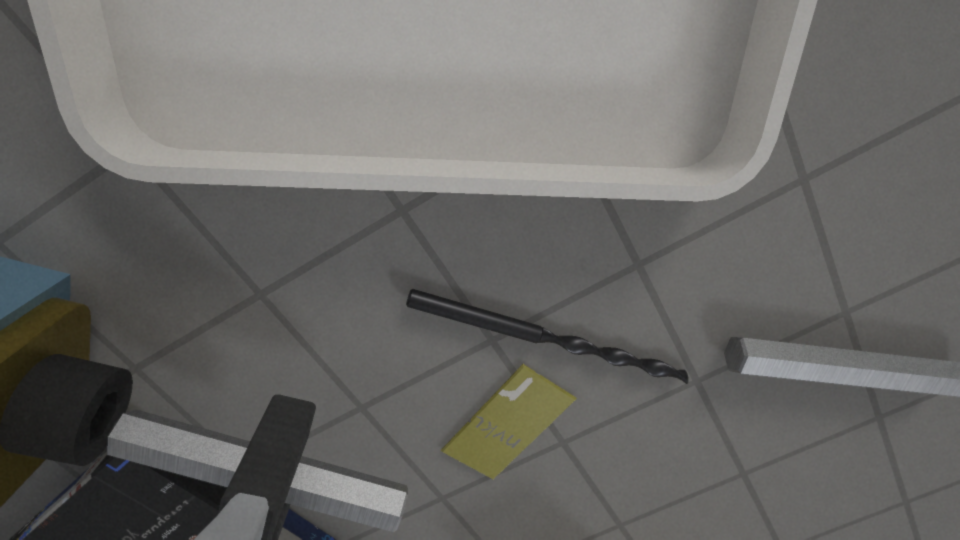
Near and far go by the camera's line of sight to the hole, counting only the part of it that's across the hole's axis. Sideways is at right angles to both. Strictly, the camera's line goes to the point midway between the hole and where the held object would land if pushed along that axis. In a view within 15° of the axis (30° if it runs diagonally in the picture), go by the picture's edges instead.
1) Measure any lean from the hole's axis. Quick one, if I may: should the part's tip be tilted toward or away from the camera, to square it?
Toward

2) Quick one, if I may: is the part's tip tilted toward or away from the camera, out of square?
Away

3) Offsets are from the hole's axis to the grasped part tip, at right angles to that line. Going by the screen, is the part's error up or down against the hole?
The error is down on the screen.

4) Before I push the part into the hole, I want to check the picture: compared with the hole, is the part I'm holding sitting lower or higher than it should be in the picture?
lower

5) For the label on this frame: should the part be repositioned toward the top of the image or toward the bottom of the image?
Top

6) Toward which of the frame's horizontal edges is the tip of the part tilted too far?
Toward the top edge

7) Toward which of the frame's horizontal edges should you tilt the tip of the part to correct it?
Toward the bottom edge

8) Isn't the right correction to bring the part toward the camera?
No

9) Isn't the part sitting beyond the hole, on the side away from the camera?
No
